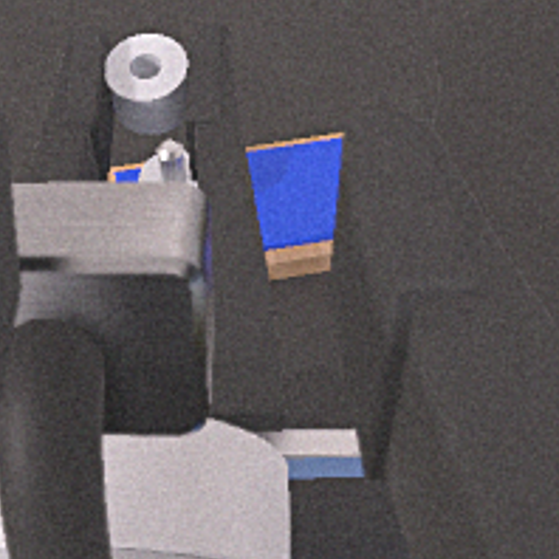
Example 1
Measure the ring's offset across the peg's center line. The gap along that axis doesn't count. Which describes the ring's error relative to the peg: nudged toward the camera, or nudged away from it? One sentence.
It's nudged toward the camera.

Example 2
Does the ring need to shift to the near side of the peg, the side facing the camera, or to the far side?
far

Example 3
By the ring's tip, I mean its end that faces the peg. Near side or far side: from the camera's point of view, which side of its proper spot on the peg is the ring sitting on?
Near side

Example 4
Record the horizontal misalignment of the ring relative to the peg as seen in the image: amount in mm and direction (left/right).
3 mm left

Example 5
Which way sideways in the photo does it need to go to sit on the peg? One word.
right
